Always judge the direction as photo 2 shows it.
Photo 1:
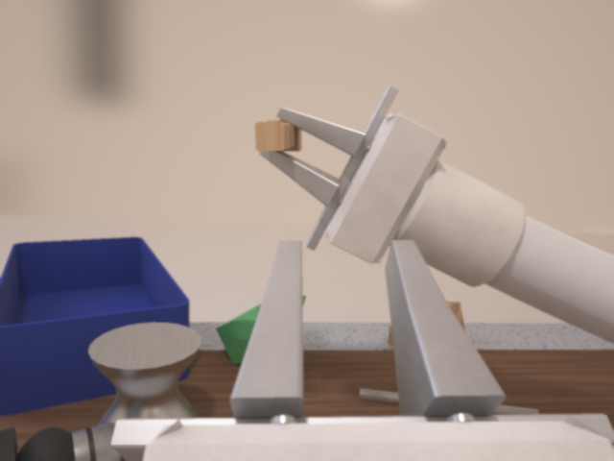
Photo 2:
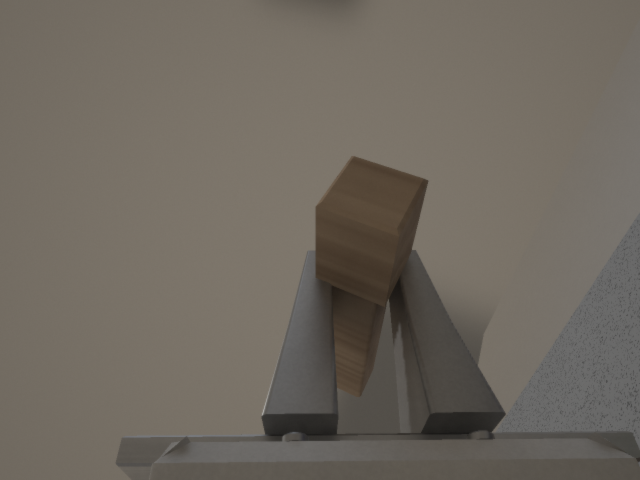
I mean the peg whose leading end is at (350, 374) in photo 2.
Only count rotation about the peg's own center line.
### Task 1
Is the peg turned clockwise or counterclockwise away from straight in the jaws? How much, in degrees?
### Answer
Clockwise, 27°
